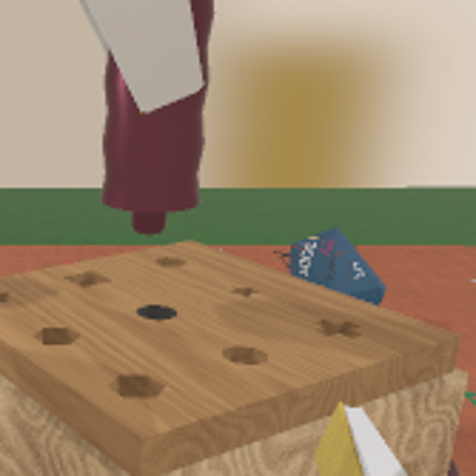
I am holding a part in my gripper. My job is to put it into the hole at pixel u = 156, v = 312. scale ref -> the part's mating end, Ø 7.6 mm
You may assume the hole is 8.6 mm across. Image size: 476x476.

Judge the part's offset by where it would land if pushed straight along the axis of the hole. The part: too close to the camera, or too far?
Too far

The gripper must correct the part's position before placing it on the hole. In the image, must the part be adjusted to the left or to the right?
To the right
